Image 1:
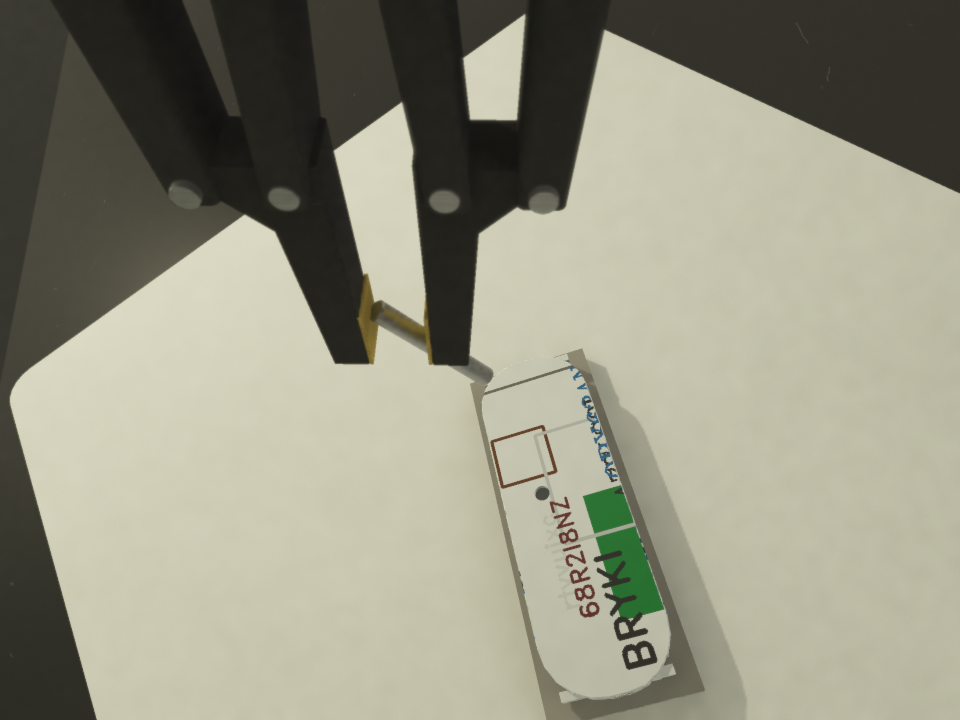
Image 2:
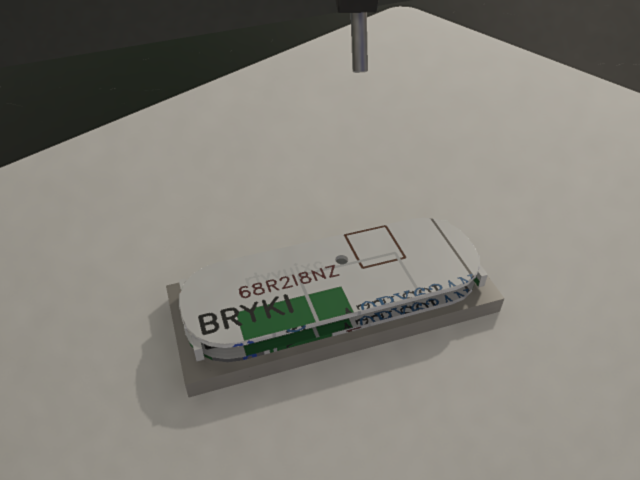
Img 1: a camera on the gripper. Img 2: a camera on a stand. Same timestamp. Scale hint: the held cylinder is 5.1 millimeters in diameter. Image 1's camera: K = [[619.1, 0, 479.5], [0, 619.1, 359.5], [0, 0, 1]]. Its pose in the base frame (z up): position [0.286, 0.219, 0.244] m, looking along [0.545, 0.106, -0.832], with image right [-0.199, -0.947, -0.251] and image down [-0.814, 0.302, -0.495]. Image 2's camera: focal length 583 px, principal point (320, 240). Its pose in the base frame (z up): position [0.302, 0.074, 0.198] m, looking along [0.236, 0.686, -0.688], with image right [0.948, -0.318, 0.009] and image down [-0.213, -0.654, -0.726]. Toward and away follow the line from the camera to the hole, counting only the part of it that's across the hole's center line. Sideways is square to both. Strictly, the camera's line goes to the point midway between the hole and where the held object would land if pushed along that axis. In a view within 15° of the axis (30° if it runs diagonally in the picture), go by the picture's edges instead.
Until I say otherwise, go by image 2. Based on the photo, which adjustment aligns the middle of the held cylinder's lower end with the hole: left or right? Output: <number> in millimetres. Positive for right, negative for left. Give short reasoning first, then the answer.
Leading end at (360, 72), hole at (341, 259)
Gap along the axis ≈ 86.8 mm
Pushed straight in, it lands at (348, 259)
Its miss has a component of 7.1 px right
Scale that way ≈ 2.34 px/mm
Offset = 7.1 / 2.34 = 3.0 mm
=> -3.0
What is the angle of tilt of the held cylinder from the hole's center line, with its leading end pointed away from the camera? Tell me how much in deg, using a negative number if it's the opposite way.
-24
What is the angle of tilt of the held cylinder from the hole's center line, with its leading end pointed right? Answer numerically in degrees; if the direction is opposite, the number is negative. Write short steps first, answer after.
Leading end at (360, 72)
10 mm back along its center line: (359, 39)
If it were straight, that would be at (362, 42)
The difference has a component of 2.7 px left
At about 3.16 px/mm, that's 2.7 / 3.16 = 0.9 mm
Its rear end leans asin(0.9 / 10) = 5° that way, so its leading end points right
=> +5
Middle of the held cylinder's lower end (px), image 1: (486, 377)
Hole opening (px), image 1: (542, 493)
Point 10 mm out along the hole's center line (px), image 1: (537, 484)
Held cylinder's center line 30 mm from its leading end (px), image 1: (405, 328)
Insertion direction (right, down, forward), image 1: [0.25, 0.50, 0.83]
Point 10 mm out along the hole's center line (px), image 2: (342, 242)
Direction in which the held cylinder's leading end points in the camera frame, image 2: [0.05, 0.94, 0.34]
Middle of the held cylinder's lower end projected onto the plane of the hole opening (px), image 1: (542, 485)
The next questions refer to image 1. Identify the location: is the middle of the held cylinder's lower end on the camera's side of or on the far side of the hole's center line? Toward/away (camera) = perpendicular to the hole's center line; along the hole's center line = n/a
Far side
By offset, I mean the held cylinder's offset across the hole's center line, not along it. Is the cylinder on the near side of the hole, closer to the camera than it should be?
No
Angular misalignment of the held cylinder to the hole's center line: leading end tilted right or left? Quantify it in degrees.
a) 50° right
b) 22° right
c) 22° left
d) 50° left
b
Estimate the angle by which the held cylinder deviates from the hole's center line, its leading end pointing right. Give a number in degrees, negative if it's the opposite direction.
+22
